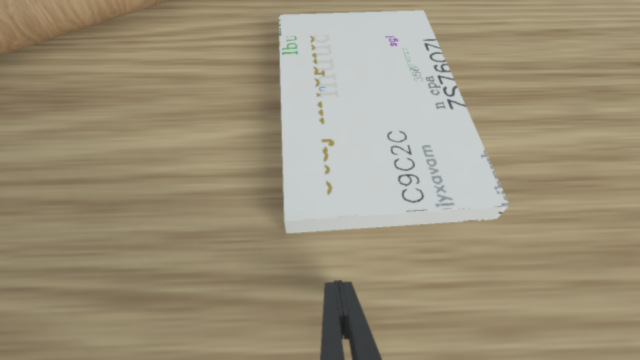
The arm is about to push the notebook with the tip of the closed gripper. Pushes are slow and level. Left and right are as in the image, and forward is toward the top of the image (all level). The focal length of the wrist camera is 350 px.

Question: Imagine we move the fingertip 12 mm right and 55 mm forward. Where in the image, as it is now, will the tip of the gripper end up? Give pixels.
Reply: [361, 167]

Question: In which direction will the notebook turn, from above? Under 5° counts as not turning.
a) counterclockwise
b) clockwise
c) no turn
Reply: c

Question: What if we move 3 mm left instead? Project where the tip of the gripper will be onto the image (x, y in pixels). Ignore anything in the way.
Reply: [329, 290]

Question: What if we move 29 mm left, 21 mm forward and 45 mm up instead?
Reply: [243, 170]
